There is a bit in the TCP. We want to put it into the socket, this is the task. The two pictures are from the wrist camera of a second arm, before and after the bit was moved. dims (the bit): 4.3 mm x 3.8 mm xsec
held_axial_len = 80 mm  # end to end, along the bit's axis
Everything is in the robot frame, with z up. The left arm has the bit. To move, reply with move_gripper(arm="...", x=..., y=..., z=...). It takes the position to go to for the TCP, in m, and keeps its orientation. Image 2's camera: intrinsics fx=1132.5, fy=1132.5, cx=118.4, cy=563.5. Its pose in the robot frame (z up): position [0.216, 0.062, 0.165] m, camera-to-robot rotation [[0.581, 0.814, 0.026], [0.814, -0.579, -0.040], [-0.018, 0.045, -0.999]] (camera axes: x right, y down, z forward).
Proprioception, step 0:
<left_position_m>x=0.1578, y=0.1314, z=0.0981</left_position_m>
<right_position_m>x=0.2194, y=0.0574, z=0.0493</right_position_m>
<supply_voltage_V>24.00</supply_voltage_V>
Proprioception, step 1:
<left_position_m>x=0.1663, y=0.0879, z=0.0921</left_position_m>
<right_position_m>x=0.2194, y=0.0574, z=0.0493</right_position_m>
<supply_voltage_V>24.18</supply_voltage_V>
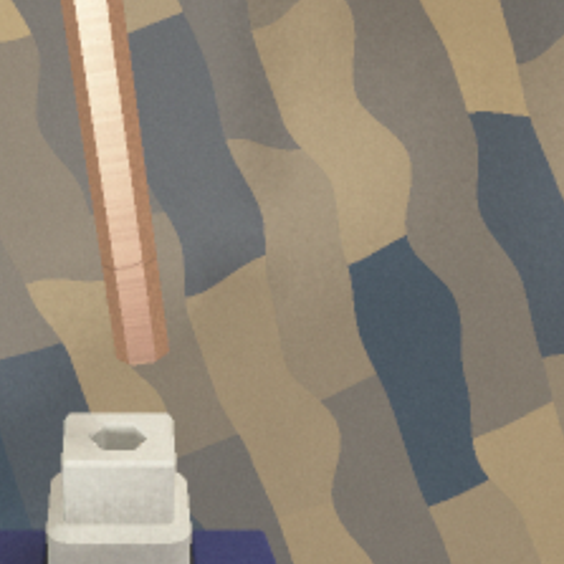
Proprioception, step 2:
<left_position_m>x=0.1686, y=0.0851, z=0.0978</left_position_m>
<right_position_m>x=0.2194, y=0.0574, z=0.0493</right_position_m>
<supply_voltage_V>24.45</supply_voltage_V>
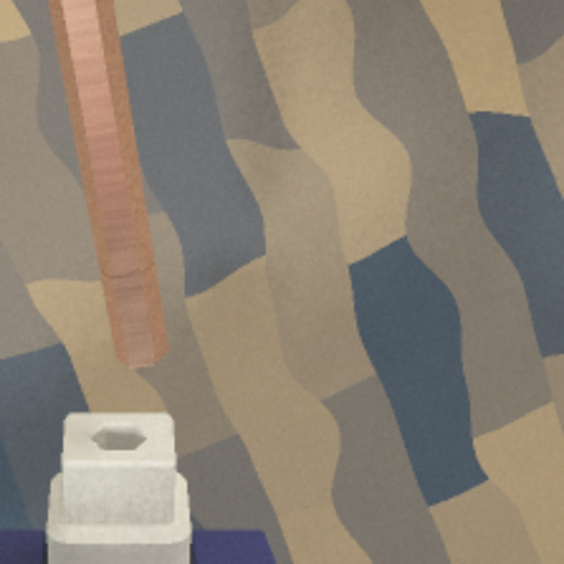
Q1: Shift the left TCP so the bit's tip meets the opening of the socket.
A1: move_gripper(arm="left", x=0.1723, y=0.0799, z=0.0928)
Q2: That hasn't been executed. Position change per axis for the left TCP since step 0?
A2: x=0.0108, y=-0.0463, z=-0.0003
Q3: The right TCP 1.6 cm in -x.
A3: move_gripper(arm="right", x=0.2034, y=0.0574, z=0.0493)
